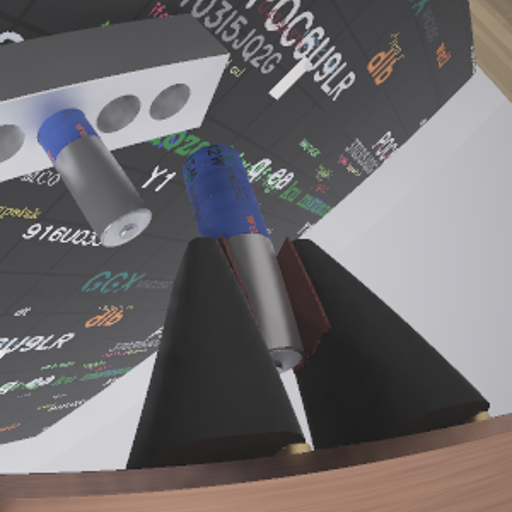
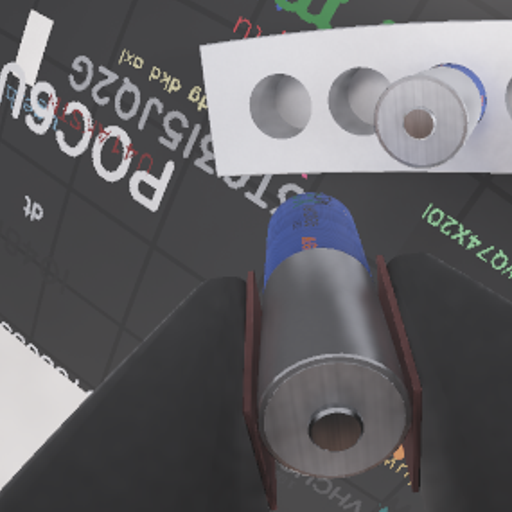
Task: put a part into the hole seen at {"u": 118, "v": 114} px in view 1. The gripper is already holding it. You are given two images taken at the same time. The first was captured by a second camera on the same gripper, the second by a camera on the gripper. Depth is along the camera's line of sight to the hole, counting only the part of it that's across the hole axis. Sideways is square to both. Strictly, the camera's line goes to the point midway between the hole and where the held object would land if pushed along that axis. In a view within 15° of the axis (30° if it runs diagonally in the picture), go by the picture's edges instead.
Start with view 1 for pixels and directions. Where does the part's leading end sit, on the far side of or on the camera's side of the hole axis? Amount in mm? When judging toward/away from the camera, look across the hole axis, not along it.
camera's side, 13.5 mm
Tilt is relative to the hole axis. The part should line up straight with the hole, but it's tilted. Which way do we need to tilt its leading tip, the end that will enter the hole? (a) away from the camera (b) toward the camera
b
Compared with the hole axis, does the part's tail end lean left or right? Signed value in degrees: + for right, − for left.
-15
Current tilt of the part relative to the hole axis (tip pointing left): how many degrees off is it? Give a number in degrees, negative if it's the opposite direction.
-15
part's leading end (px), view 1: [211, 164]
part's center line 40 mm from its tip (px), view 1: [257, 318]
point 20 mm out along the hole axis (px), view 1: [156, 165]
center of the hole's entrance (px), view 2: [361, 101]
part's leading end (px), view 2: [311, 233]
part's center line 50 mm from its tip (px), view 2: [335, 423]
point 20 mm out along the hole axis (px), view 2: [332, 113]
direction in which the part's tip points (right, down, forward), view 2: [-0.06, -0.47, 0.88]
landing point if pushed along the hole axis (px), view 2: [367, 182]
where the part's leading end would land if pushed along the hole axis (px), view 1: [132, 67]
